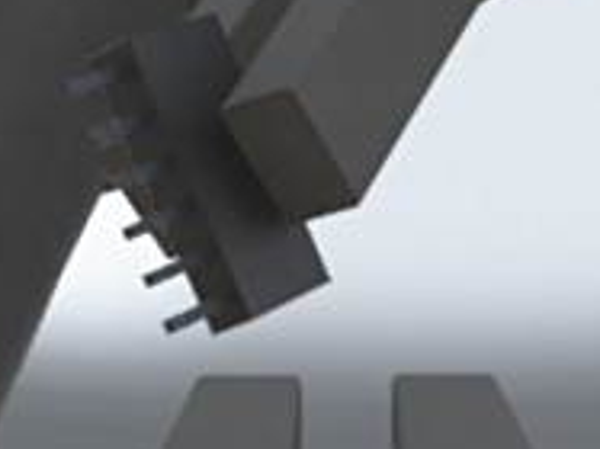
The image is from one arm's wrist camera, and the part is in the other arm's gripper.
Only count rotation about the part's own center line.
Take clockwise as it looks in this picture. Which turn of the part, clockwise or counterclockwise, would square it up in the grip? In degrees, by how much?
clockwise, 6°
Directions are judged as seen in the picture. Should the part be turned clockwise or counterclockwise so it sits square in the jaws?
clockwise
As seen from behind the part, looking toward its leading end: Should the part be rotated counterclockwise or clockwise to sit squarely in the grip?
counterclockwise
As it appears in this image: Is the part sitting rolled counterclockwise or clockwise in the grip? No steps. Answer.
counterclockwise
